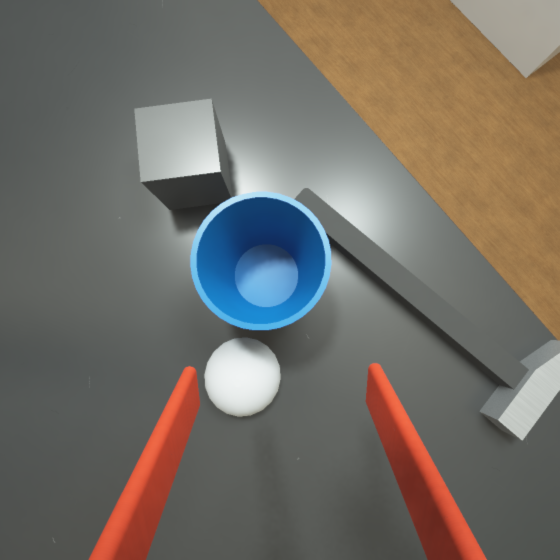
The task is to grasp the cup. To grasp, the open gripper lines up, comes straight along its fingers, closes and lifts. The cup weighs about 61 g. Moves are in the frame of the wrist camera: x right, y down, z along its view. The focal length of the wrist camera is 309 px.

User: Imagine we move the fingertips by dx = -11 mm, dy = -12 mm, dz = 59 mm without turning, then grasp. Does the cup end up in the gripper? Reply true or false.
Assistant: false

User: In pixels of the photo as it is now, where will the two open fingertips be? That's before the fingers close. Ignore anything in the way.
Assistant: (206, 334) and (321, 332)
